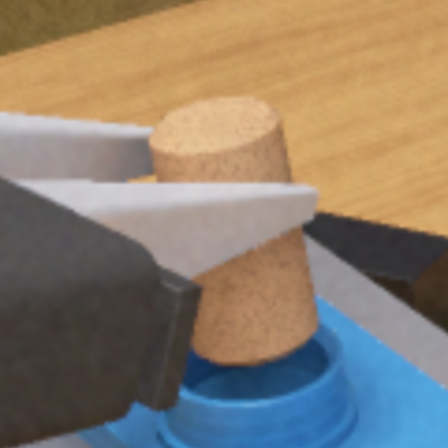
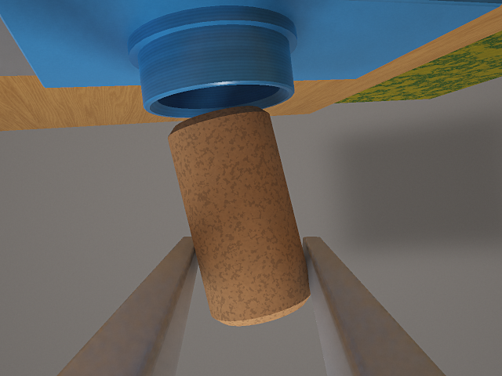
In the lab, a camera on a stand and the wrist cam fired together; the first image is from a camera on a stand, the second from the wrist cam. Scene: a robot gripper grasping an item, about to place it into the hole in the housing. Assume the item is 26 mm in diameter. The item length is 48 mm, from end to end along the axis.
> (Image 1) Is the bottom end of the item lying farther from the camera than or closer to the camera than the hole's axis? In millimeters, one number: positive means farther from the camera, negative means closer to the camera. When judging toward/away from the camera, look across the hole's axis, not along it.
0
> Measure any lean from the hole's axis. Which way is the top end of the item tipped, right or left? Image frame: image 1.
It's tipped left.
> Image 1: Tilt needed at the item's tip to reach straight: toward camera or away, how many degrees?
Away, 5°
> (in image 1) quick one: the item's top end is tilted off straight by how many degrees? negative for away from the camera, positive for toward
-5°
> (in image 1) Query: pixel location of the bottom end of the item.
(257, 340)
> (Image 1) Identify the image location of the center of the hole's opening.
(252, 356)
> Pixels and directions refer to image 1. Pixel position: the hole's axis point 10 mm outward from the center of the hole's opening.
(248, 313)
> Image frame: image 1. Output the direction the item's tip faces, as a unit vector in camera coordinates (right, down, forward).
[0.14, 0.93, 0.35]
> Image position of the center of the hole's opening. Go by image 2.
(220, 103)
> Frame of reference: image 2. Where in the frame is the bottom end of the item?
(217, 119)
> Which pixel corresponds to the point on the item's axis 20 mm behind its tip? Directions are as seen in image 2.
(236, 197)
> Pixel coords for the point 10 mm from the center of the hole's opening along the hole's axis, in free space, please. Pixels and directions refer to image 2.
(224, 143)
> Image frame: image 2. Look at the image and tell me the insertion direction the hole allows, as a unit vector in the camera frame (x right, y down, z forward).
[-0.12, -0.99, -0.01]
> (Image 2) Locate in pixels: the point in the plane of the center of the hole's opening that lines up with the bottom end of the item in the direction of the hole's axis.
(215, 104)
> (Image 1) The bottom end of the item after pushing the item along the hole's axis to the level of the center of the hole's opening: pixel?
(258, 356)
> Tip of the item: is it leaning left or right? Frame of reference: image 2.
Left.
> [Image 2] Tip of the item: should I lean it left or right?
Right.
